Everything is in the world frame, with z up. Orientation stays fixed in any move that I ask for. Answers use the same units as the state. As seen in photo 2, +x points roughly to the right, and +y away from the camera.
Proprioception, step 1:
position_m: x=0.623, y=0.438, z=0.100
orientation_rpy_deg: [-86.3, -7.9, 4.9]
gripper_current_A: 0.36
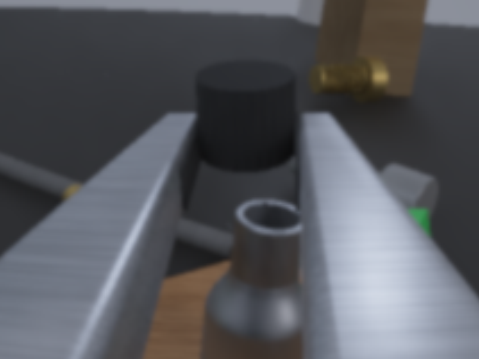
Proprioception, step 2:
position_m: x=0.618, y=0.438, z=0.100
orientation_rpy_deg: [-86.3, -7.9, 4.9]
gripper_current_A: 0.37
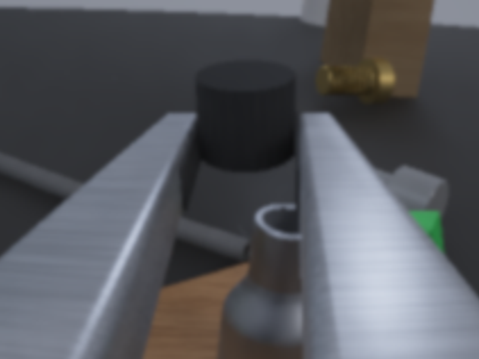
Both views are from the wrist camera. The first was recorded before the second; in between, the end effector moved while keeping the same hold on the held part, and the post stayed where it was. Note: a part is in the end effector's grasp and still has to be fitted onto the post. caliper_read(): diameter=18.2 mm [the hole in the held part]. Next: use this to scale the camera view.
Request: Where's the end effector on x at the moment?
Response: 0.618 m
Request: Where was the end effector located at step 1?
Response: x=0.623, y=0.438, z=0.100
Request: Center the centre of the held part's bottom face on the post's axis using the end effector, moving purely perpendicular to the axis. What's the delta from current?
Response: x=0.012, y=-0.005, z=0.000
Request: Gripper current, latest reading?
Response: 0.37 A
